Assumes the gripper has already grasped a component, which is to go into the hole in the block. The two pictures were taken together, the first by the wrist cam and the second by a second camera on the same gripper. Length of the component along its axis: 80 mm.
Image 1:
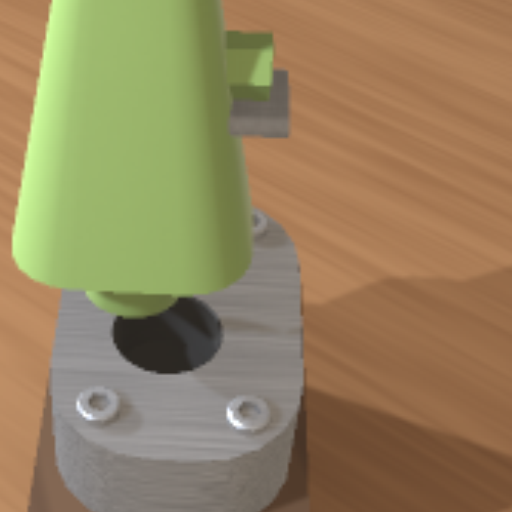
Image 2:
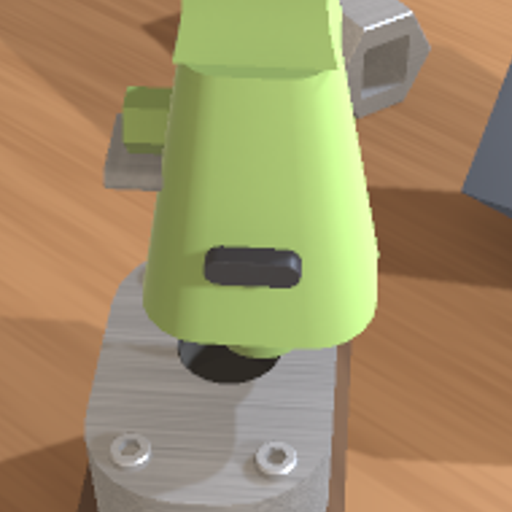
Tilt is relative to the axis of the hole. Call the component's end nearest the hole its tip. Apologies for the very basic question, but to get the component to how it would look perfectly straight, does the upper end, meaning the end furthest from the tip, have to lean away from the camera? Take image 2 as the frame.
Yes
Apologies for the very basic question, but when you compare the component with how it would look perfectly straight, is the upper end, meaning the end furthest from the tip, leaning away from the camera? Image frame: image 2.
No
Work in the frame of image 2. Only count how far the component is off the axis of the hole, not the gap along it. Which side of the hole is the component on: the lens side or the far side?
the lens side
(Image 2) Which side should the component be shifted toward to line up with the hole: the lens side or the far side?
the far side
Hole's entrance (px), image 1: [167, 331]
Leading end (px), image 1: [133, 283]
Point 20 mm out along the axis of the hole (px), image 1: [173, 185]
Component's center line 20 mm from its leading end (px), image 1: [135, 117]
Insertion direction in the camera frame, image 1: [0.00, 0.67, 0.74]
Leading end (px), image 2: [262, 321]
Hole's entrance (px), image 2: [230, 344]
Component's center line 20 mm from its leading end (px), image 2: [260, 176]
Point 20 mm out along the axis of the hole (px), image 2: [224, 199]
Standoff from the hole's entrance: 5.3 mm
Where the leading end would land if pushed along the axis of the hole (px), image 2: [262, 356]
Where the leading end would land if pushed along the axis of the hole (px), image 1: [133, 318]
